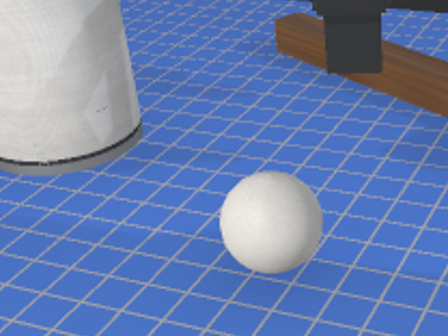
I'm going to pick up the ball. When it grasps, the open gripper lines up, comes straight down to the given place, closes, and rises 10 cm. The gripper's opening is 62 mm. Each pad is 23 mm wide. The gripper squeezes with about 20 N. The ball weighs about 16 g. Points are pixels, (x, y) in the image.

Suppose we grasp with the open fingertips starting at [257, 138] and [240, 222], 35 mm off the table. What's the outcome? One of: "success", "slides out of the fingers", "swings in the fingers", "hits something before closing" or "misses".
slides out of the fingers
